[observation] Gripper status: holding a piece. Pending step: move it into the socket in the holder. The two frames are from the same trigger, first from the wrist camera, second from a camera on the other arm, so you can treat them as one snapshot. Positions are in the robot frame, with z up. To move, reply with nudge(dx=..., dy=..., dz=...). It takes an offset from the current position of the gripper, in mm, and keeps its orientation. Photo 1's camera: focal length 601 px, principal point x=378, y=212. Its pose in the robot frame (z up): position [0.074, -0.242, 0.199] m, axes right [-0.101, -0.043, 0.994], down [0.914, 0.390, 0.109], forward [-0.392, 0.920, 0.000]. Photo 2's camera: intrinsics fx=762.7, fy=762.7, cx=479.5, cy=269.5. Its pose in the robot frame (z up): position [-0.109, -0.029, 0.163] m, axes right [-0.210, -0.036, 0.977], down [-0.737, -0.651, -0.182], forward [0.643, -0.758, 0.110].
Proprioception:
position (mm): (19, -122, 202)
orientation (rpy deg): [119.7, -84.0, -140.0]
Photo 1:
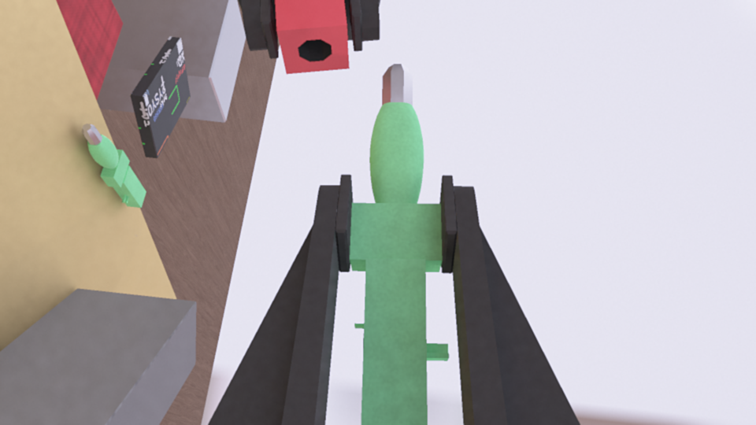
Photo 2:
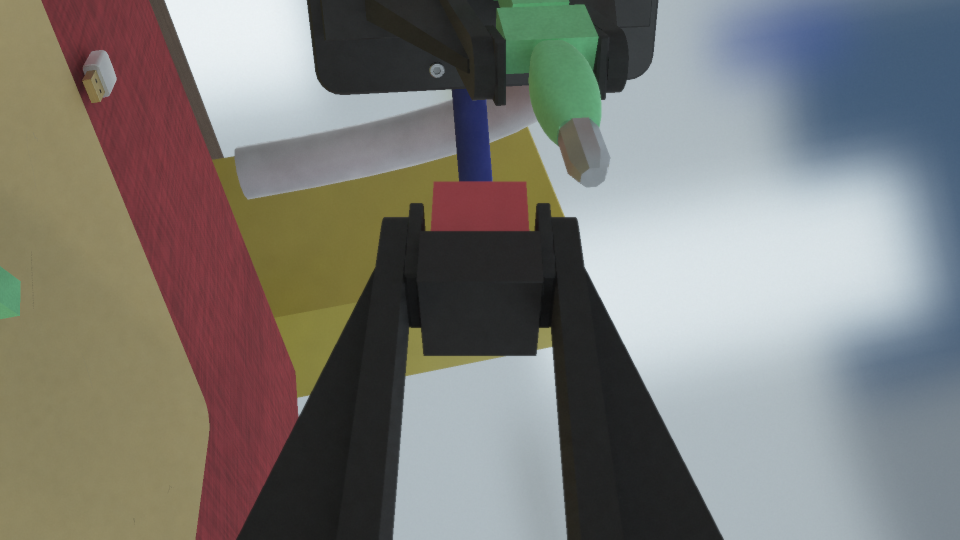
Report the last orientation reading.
[119.7, -84.0, -140.0]

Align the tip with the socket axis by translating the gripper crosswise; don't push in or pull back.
nudge(dx=4, dy=-6, dz=-19)
